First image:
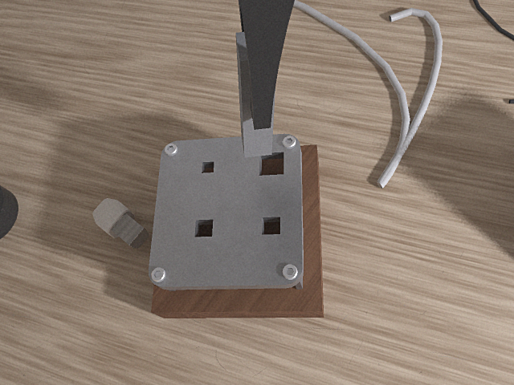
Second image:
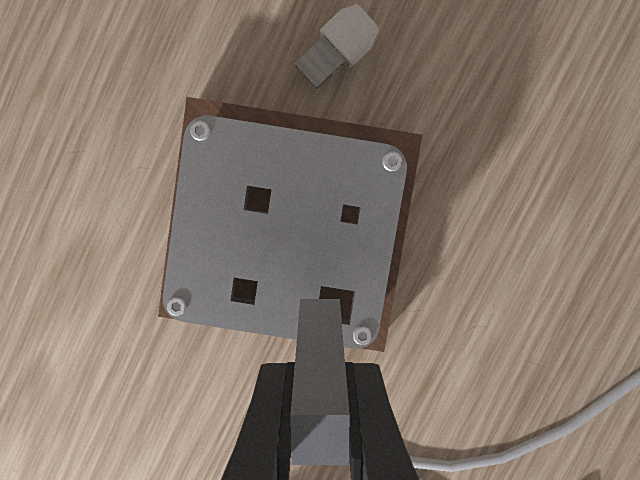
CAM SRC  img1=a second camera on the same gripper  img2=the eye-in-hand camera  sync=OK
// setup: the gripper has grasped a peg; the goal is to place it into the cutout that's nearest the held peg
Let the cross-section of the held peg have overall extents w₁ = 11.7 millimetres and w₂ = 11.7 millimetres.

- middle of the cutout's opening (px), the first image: (271, 163)
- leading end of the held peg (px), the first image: (256, 144)
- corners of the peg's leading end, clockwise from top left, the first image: (241, 134), (267, 131), (271, 154), (244, 157)
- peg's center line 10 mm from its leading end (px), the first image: (256, 132)
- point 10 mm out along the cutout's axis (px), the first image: (268, 154)
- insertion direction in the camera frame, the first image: [0.16, 0.39, 0.91]
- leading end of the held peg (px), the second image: (320, 317)
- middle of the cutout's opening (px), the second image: (335, 305)
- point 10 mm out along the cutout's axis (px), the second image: (335, 312)
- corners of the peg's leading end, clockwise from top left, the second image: (300, 299), (339, 299), (339, 335), (300, 335)
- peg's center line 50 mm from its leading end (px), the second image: (320, 408)
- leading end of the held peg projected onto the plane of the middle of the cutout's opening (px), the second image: (320, 296)
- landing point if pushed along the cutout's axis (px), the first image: (266, 174)
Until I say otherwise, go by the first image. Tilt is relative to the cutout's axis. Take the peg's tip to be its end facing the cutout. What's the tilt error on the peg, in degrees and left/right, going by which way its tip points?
10° left
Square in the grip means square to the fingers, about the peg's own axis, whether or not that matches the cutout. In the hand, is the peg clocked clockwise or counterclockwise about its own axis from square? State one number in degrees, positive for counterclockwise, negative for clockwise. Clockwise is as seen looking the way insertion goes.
0
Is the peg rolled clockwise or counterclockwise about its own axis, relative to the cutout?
counterclockwise
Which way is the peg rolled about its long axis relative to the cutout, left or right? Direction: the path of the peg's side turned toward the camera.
right
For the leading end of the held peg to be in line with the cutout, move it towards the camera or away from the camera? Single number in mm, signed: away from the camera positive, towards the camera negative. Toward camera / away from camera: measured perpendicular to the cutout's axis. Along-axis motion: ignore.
4.7
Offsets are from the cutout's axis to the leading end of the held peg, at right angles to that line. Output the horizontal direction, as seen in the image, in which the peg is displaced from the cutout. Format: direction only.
left
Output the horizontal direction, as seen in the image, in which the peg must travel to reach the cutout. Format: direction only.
right
